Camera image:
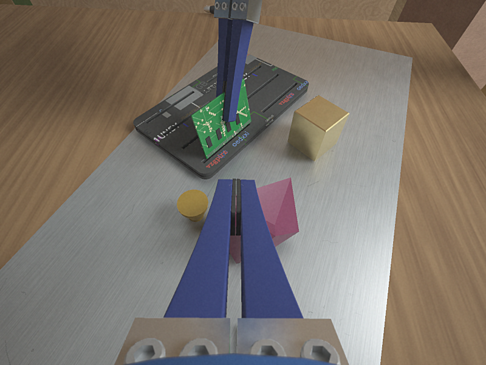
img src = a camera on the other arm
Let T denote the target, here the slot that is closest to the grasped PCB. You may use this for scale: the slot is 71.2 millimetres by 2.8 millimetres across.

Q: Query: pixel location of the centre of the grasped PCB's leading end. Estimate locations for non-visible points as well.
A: [229, 139]
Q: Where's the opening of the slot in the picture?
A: [227, 141]
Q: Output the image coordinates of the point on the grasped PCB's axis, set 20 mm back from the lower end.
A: [225, 123]
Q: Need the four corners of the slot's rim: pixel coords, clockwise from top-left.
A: [202, 161], [247, 123], [249, 124], [204, 162]
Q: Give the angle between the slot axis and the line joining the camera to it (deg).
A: 43
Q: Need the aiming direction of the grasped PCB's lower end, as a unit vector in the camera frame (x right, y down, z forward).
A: [0.16, 0.67, 0.72]
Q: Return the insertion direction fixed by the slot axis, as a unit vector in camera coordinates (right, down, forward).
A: [-0.01, 0.57, 0.82]
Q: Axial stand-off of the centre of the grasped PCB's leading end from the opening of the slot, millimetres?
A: 0.3 mm
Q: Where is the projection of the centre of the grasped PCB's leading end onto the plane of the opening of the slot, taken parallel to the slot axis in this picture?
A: [229, 139]
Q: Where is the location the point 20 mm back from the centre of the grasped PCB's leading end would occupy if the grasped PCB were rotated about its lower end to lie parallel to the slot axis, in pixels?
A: [229, 124]
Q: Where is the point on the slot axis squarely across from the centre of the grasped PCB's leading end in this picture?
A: [227, 141]
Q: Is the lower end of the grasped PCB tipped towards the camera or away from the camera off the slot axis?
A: towards
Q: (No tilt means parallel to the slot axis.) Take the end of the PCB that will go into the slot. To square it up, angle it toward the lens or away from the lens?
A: Away from the lens
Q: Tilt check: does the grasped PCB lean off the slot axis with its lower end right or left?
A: right
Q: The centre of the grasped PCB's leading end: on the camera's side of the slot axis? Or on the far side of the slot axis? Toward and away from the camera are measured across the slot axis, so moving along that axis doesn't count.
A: far side
